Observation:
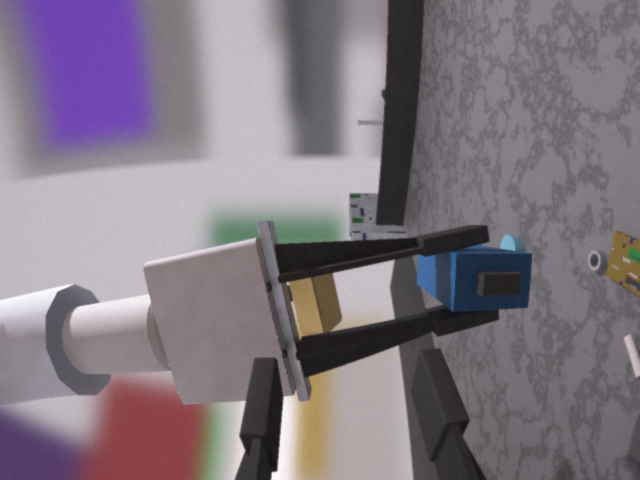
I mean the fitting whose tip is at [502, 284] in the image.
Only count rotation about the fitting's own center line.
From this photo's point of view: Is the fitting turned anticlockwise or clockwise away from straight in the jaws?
Clockwise
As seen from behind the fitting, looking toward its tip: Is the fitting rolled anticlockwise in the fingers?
Yes
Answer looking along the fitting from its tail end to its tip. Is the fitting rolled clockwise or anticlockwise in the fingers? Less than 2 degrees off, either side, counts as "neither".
Anticlockwise
